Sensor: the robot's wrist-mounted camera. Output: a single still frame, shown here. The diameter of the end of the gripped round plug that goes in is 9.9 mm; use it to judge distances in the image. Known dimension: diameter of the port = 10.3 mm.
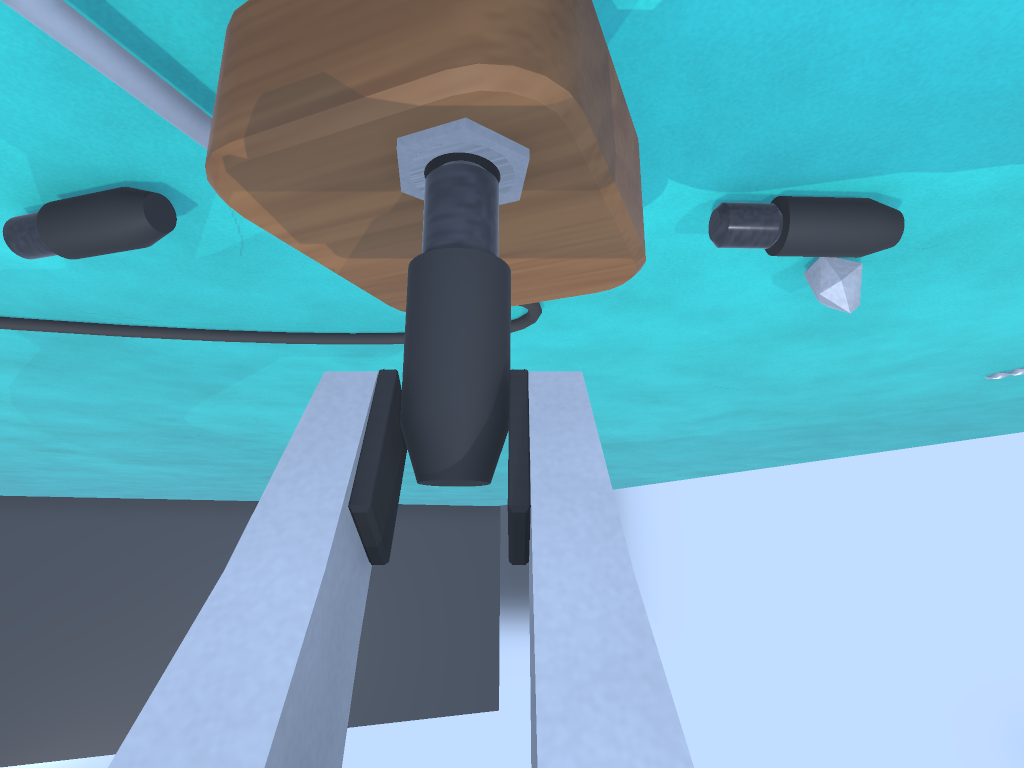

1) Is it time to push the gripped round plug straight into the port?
Yes. It's lined up and straight, so guide it straight in.

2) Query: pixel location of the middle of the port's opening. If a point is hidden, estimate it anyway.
(462, 176)

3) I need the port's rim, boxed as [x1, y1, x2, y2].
[424, 152, 500, 197]

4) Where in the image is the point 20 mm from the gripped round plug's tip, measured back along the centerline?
(458, 316)

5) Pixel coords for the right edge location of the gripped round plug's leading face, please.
(488, 178)

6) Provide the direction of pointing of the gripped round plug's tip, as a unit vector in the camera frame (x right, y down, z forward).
[0.00, -0.97, 0.26]

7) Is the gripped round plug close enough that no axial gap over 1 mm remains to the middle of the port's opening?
Yes

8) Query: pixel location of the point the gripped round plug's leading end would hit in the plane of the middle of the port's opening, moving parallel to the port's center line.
(462, 175)

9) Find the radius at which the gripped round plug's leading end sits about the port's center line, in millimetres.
0.1
